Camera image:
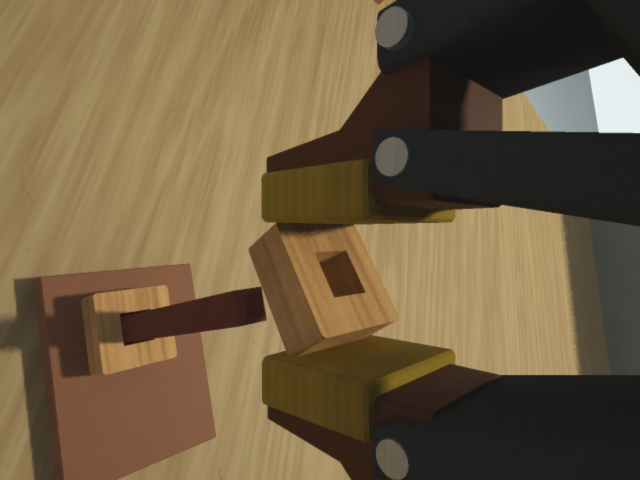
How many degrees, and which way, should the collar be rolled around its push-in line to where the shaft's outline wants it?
1.8° counterclockwise.
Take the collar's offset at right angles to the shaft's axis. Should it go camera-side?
Yes.
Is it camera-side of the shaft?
No.
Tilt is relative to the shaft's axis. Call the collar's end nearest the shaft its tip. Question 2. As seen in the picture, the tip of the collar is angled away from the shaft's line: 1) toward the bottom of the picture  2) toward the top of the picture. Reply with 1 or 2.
1
